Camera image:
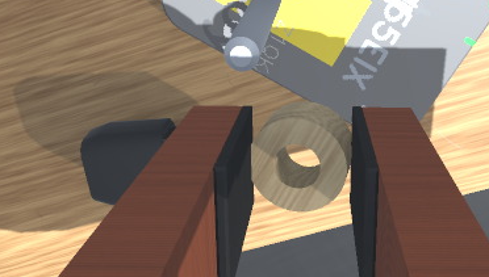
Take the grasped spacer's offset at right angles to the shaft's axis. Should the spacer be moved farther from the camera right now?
No
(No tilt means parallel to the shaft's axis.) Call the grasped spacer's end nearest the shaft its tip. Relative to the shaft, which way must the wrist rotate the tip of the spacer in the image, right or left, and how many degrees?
Left, 8 degrees
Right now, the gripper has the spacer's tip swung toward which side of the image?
Right
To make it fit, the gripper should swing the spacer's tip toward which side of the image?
Left
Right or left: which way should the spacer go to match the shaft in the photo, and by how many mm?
Left, 17.9 mm
